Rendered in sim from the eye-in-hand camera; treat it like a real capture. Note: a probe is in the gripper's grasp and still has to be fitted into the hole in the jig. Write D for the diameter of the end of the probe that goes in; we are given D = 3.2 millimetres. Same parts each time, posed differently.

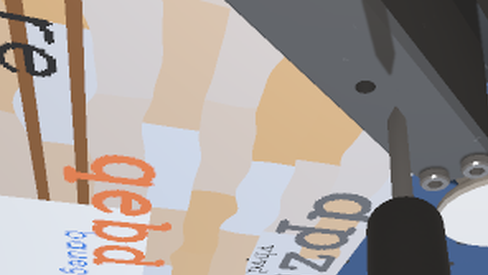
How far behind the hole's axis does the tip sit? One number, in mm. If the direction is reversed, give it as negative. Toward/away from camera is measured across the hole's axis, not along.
-0.1
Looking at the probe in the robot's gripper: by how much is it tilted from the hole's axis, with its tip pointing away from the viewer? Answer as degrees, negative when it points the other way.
29
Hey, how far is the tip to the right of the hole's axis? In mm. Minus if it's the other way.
5.1
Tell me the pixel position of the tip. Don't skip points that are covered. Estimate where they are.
(395, 107)

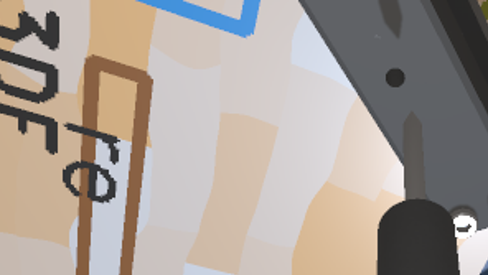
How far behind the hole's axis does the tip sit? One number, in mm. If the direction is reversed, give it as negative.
0.7
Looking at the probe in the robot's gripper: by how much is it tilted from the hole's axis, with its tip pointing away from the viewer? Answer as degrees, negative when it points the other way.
0
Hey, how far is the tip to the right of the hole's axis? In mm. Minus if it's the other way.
2.5
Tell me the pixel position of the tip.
(411, 112)

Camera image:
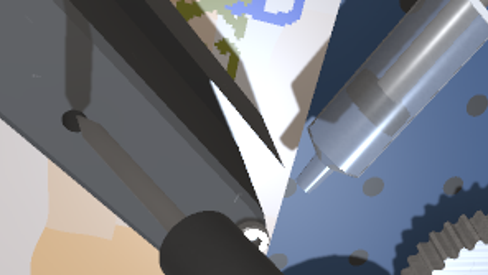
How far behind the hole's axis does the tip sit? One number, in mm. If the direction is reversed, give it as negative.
-0.9
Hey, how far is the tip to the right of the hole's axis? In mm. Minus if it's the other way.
0.5
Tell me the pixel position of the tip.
(78, 116)

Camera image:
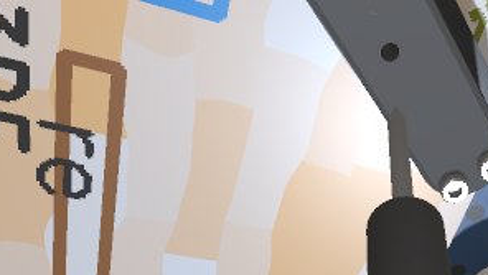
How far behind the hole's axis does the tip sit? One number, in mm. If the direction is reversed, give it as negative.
-1.6
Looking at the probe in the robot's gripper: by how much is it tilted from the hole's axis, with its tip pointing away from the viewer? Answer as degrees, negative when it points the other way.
3
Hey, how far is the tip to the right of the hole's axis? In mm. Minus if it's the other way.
-2.2
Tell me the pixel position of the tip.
(395, 107)
